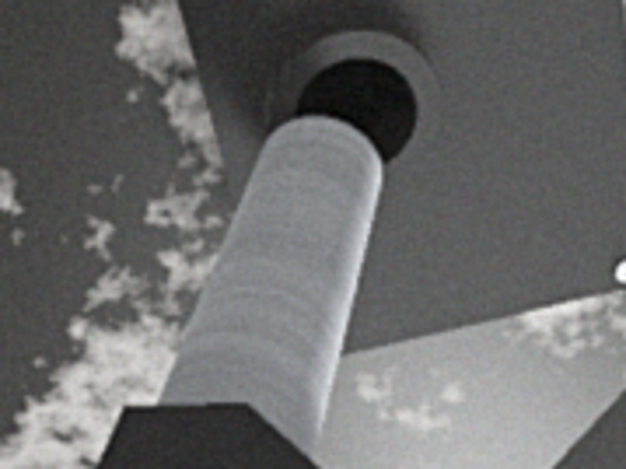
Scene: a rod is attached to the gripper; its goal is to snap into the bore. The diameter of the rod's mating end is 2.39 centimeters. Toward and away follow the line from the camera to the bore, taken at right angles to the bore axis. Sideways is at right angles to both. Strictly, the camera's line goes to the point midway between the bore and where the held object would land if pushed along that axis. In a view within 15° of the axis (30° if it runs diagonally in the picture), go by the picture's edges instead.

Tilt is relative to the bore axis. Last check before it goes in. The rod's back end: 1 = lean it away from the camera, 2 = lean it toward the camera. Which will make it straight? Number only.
2

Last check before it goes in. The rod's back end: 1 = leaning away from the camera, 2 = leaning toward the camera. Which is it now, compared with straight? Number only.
1

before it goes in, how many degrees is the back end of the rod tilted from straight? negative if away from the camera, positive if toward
-4.7°

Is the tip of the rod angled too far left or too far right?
Too far right

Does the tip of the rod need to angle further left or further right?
Further left

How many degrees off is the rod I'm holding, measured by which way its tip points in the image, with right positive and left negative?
19.6°

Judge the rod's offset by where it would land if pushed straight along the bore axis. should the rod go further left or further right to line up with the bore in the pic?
further right

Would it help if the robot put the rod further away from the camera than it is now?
No
